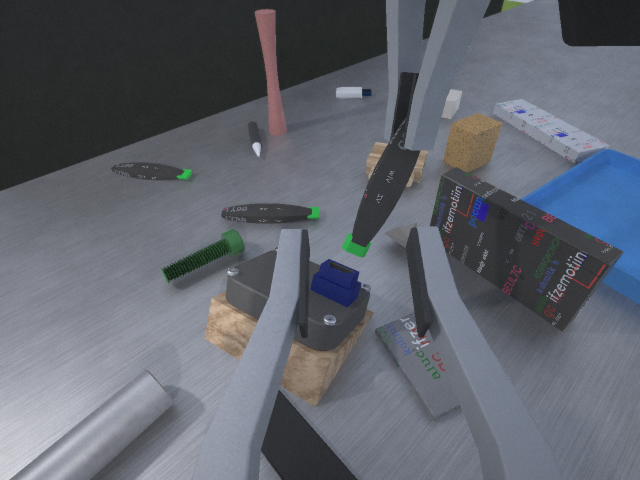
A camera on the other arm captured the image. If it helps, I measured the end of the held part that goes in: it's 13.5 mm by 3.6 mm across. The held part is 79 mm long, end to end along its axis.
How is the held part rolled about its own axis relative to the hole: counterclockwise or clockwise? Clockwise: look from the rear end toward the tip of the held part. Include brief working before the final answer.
Across its tip, its midline runs from (342, 249) to (363, 257)
Matched to the hole, that would run from (343, 247) to (363, 259)
So it's rolled about 28° counterclockwise
=> Counterclockwise
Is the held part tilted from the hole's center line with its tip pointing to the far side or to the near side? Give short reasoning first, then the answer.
If it were straight, the held part would be seen about 67° from end-on
It's seen about 75° from end-on
Its rear end leans 75 - 67 = 8° to the far side, so its tip points to the near side
=> Near side
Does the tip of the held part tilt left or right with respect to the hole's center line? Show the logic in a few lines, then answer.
Tip at (353, 253)
50 mm back along its center line: (395, 165)
If it were straight, that would be at (375, 160)
The difference has a component of 20.8 px right
At about 2.06 px/mm, that's 20.8 / 2.06 = 10.1 mm
Its rear end leans asin(10.1 / 50) = 12° that way, so its tip points left
=> Left
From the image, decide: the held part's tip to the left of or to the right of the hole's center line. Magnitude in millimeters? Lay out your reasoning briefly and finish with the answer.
Tip at (353, 253), hole at (340, 267)
Gap along the axis ≈ 11.1 mm
Pushed straight in, it lands at (348, 271)
Its miss has a component of 9.4 px right
Scale that way ≈ 1.84 px/mm
Offset = 9.4 / 1.84 = 5.1 mm
=> 5.1 mm right
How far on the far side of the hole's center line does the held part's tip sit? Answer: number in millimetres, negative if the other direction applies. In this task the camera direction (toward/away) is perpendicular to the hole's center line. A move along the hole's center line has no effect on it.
-2.0
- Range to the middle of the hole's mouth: 20.6 cm
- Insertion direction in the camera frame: [-0.18, 0.91, 0.38]
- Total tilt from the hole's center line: 14°
